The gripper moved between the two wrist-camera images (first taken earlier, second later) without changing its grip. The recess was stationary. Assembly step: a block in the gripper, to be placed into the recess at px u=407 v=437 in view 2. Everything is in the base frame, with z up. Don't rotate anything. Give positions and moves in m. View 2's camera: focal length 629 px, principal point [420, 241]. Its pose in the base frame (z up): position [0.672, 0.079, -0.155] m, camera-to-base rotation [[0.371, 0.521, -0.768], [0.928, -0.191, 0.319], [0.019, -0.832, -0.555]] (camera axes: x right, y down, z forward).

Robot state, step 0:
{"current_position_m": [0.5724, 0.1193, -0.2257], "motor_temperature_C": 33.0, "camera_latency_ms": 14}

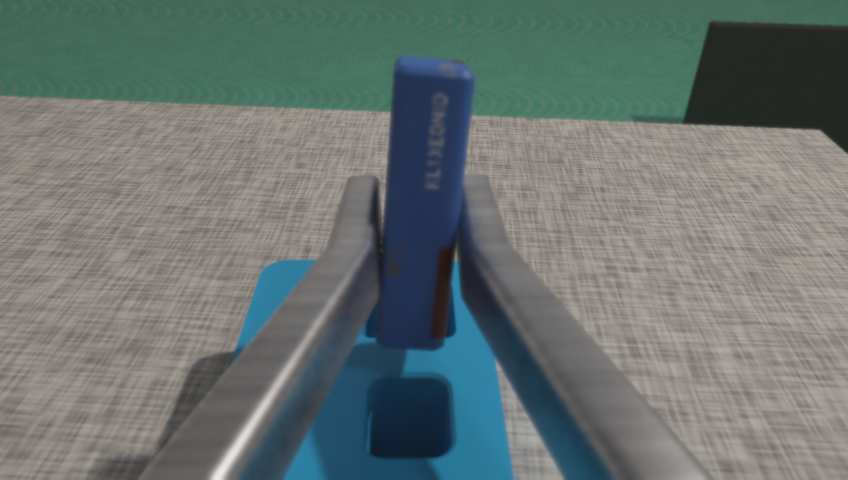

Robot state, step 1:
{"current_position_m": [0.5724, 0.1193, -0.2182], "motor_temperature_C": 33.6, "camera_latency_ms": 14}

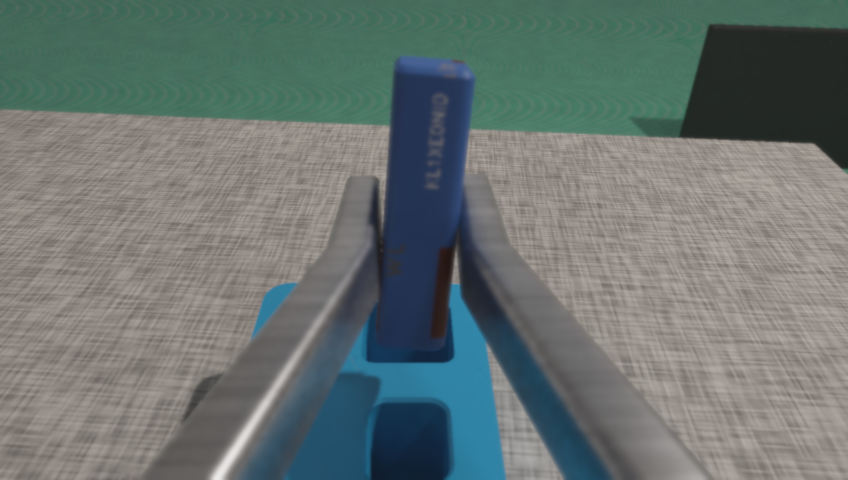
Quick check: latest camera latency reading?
14 ms
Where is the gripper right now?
[0.5724, 0.1193, -0.2182]
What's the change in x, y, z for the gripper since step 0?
[0.0000, 0.0000, 0.0075]
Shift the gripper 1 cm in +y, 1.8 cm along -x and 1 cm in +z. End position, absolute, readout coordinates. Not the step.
[0.5544, 0.1293, -0.2082]
